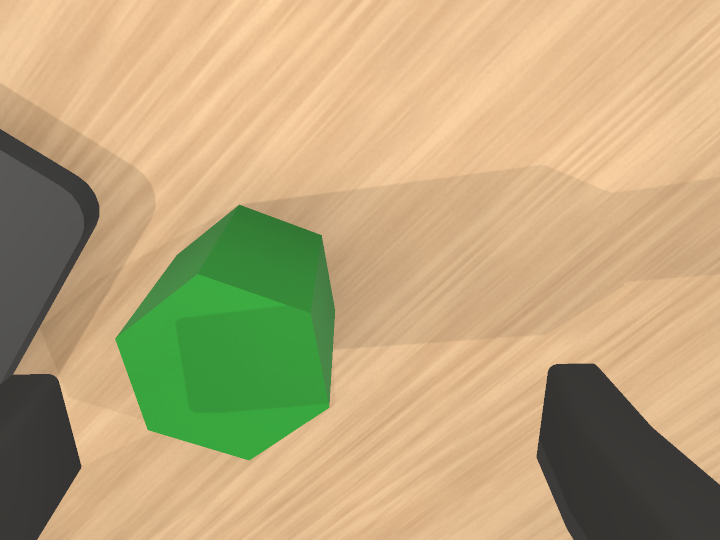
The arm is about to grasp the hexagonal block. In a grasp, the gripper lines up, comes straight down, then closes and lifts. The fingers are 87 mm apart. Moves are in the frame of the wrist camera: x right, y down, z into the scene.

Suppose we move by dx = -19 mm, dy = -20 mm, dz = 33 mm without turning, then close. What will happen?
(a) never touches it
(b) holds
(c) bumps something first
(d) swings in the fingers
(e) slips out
b

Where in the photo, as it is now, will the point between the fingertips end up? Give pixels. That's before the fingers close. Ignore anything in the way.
[239, 302]

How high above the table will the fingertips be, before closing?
21 mm

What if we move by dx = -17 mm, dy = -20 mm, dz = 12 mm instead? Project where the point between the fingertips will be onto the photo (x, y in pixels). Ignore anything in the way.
[231, 307]

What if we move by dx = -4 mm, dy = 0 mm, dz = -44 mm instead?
[229, 522]
